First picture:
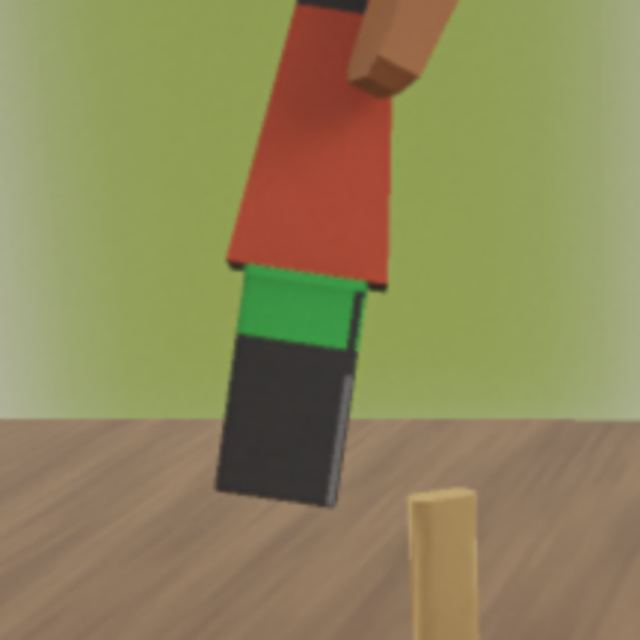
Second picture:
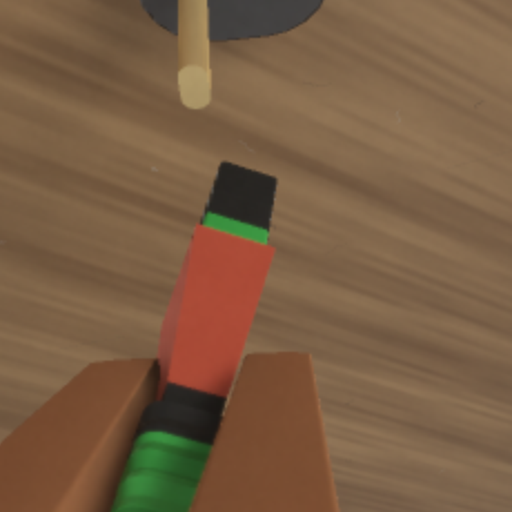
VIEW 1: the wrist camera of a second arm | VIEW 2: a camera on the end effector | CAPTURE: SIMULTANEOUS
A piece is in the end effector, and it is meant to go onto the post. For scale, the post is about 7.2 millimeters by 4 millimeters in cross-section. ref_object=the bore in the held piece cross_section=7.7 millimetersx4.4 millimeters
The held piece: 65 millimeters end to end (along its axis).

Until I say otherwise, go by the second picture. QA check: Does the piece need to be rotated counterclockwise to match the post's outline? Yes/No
Yes
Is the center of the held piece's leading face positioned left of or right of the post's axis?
Right
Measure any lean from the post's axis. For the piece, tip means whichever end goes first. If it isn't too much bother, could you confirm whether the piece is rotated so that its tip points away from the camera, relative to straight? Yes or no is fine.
Yes
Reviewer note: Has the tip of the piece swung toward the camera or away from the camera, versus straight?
The tip has swung 14.6° away from the camera.
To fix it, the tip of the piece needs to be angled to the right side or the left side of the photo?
It needs to be angled to the left side.
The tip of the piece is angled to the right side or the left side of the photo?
It is angled to the right side.
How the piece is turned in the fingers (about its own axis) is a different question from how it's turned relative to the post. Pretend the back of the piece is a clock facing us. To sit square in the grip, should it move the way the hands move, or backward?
It should move backward, 22.8°.
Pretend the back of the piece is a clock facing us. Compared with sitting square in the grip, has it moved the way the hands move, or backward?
It has moved the way the hands move, 22.8°.
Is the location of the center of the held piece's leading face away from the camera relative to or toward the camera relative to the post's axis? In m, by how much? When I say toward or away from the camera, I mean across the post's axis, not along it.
Away, 0.0189 m
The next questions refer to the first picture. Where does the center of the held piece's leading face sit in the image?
[275, 500]
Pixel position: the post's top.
[441, 494]
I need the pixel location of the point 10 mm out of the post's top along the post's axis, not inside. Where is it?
[437, 398]
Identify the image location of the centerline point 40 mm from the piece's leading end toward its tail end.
[335, 85]
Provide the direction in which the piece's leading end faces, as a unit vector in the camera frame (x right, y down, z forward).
[-0.15, 0.98, 0.11]
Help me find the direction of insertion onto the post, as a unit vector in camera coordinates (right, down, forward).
[0.05, 0.94, 0.33]
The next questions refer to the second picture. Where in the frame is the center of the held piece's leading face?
[238, 202]
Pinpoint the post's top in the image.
[194, 87]
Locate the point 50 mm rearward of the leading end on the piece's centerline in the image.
[177, 452]
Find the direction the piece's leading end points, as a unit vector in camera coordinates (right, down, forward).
[-0.02, -0.39, 0.92]
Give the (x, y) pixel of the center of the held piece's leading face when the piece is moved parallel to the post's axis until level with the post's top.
[237, 190]
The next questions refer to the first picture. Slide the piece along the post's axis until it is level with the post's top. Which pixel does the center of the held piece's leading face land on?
[277, 527]
